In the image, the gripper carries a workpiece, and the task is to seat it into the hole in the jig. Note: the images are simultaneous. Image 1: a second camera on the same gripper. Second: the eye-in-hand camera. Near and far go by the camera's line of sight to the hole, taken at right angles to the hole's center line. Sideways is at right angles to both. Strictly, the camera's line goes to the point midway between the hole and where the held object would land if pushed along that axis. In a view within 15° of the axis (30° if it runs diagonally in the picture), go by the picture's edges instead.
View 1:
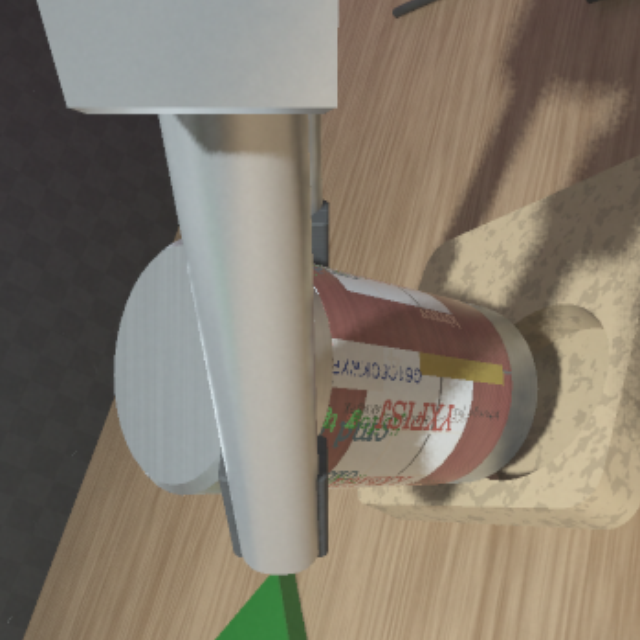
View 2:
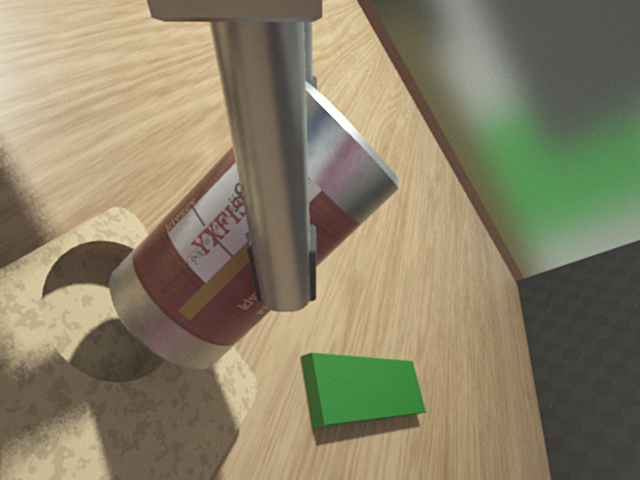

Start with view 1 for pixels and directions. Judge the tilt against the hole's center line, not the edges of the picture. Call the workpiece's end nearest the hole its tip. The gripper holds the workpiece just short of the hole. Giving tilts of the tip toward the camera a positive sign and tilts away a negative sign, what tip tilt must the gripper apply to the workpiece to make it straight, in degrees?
+22°

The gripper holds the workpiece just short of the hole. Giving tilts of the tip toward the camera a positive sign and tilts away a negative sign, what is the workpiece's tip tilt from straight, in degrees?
-22°

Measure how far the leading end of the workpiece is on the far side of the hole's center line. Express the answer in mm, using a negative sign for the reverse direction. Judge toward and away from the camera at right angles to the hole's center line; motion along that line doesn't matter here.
+8.5

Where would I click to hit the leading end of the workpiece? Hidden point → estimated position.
[462, 395]

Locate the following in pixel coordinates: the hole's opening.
[526, 391]

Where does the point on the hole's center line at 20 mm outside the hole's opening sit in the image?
[473, 358]

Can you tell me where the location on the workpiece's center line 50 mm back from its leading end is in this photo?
[332, 382]

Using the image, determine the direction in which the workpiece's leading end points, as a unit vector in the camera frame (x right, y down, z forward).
[0.71, 0.00, 0.70]

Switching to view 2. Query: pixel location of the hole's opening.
[117, 308]

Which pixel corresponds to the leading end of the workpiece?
[165, 317]

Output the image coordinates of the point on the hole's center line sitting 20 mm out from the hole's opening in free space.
[153, 289]

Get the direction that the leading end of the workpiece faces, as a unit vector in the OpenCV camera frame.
[-0.71, 0.68, 0.16]

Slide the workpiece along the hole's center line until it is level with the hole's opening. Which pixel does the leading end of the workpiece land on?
[146, 326]

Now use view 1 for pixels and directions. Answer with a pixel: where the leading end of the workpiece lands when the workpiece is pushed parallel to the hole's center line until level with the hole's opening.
[490, 411]

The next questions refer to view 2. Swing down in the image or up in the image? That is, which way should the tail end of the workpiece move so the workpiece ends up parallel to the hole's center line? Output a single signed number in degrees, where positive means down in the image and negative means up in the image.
+18

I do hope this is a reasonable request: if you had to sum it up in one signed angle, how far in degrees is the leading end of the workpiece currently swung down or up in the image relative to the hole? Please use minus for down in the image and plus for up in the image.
-18°
